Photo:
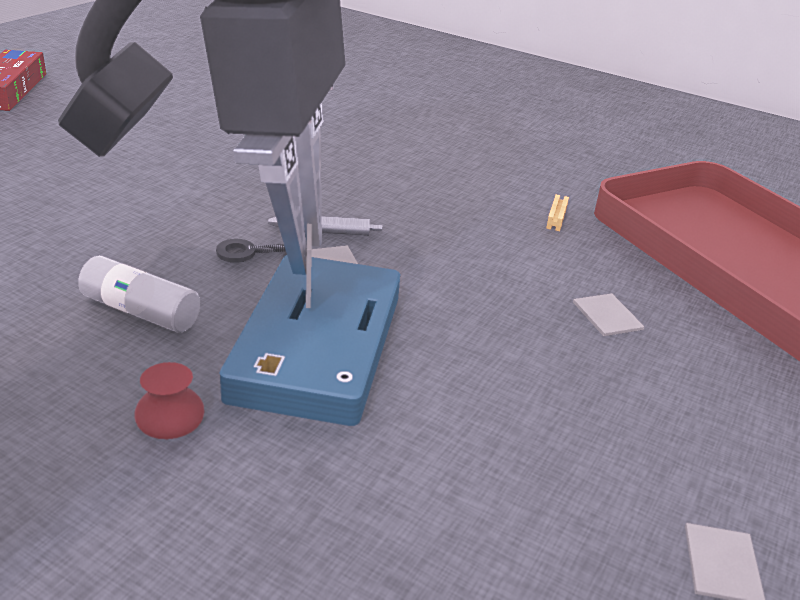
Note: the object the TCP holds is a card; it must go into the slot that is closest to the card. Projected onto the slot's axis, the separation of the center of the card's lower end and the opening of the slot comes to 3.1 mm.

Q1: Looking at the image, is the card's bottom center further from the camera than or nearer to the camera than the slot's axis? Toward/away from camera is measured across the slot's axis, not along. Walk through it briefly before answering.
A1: Bottom at (308, 294), slot at (300, 303)
Gap along the axis ≈ 3.1 mm
Pushed straight in, it lands at (308, 299)
Its miss has a component of 4.1 px further from the camera
Scale that way ≈ 1.16 px/mm
Offset = 4.1 / 1.16 = 3.5 mm
Answer: further

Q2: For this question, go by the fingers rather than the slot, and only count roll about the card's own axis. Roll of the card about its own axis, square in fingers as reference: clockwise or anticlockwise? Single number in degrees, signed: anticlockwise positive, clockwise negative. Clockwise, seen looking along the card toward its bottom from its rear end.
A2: 16

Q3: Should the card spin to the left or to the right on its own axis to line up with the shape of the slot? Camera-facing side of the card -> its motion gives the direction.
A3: left
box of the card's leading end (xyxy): [306, 280, 310, 308]
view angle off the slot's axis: 56°
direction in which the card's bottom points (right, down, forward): [-0.07, 0.83, 0.55]
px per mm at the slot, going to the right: 2.1
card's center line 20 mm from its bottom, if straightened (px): (309, 258)
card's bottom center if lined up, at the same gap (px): (300, 297)
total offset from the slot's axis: 5.2 mm
